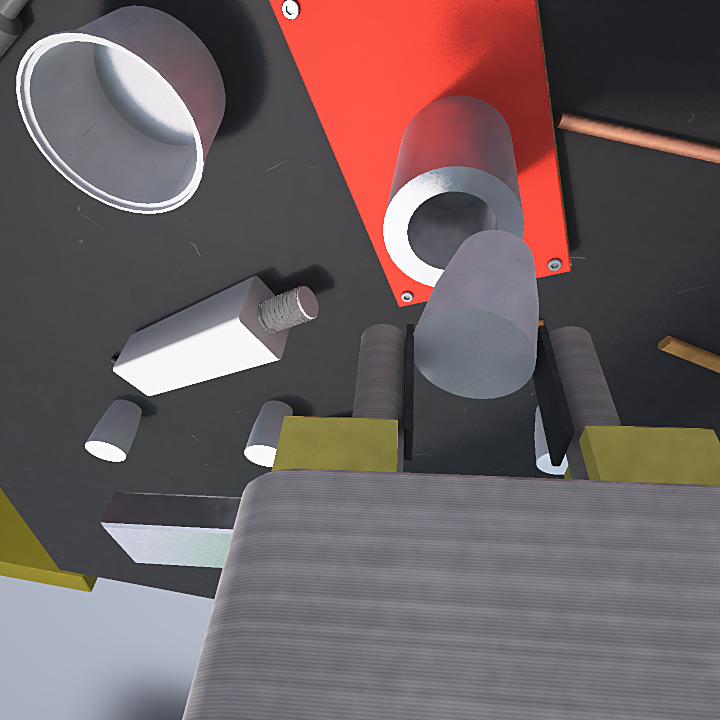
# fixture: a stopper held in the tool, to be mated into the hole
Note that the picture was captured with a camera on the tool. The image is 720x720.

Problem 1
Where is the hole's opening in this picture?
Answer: (451, 233)
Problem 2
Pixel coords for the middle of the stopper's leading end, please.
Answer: (493, 264)
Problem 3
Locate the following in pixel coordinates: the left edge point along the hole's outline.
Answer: (407, 236)
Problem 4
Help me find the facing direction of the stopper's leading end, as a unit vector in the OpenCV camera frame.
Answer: [0.31, -0.68, 0.66]
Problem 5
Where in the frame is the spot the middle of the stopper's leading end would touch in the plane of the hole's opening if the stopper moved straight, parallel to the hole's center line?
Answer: (491, 234)
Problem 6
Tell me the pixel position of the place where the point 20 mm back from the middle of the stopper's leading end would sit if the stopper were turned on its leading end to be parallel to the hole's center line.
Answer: (497, 316)
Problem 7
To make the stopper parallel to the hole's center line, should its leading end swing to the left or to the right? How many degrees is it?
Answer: 10° left
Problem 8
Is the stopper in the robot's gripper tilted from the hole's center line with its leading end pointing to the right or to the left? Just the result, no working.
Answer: right
